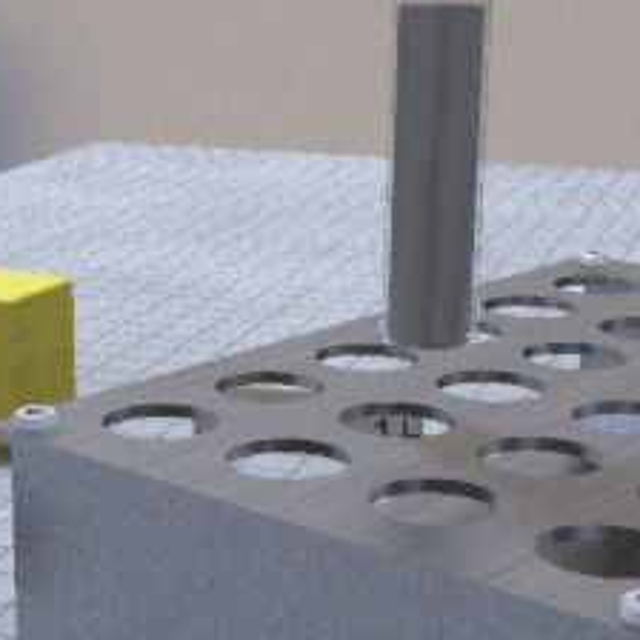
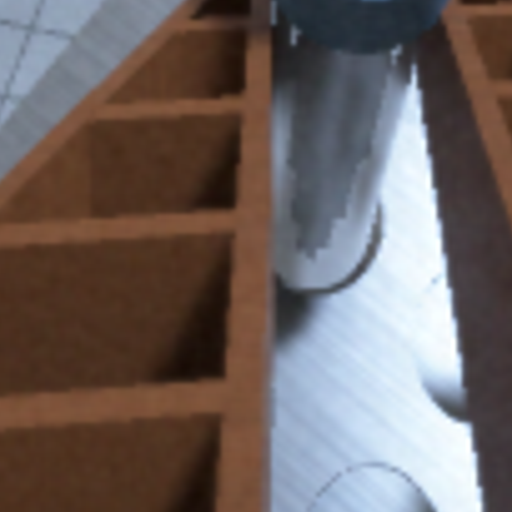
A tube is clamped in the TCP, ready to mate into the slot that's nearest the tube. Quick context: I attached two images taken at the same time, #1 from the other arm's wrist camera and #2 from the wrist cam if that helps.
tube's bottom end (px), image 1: (428, 339)
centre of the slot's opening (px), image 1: (396, 419)
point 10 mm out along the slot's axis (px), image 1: (398, 357)
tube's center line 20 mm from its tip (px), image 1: (433, 210)
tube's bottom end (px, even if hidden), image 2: (314, 226)
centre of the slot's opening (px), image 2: (319, 219)
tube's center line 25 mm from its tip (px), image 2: (325, 160)
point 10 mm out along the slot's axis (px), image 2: (322, 196)
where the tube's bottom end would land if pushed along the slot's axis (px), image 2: (311, 256)
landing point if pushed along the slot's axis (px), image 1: (425, 422)
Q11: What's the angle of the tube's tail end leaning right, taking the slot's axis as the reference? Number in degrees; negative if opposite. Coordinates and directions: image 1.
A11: 0
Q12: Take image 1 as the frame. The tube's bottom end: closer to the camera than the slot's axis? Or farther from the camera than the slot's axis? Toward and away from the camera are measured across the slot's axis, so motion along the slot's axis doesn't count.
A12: closer
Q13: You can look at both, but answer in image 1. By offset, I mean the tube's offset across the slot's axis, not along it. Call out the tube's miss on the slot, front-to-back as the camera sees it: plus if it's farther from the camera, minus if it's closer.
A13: -1 mm
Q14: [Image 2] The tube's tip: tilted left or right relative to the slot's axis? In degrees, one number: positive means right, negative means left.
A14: -1
